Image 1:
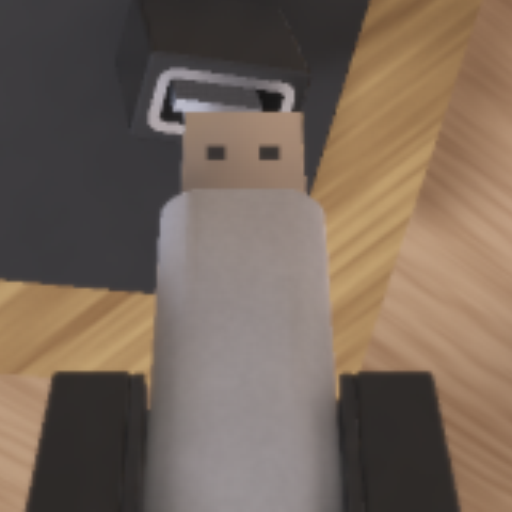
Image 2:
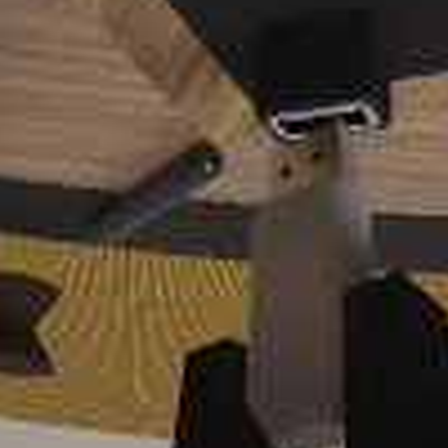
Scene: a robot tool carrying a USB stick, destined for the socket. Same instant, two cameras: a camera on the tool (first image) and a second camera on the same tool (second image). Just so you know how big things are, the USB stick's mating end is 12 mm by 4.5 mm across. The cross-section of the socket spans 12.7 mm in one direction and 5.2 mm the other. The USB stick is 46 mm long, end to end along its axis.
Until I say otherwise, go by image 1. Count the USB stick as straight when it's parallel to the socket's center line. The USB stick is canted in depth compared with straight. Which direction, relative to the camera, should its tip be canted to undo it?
Away from the camera
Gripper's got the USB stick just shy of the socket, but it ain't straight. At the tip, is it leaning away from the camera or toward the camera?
Toward
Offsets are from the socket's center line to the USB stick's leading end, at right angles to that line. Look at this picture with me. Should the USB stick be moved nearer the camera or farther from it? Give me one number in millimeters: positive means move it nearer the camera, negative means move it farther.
+0.8 mm
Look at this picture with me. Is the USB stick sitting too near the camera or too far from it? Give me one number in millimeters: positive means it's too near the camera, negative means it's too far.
-0.8 mm
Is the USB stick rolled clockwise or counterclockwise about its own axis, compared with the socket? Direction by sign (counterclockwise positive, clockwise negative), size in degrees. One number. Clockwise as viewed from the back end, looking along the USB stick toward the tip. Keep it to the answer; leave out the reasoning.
16
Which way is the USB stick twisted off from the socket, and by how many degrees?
Counterclockwise, 16°
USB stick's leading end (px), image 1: (242, 125)
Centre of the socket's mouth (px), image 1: (222, 106)
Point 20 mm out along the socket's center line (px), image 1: (261, 225)
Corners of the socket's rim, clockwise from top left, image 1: (169, 77), (285, 92), (272, 135), (157, 121)
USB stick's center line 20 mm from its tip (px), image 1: (242, 292)
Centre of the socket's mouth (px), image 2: (323, 121)
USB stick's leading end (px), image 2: (312, 143)
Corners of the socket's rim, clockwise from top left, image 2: (274, 119), (360, 106), (372, 123), (287, 135)
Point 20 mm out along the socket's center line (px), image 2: (320, 253)
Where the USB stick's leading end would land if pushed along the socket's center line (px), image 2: (312, 123)
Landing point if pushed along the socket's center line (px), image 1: (236, 108)
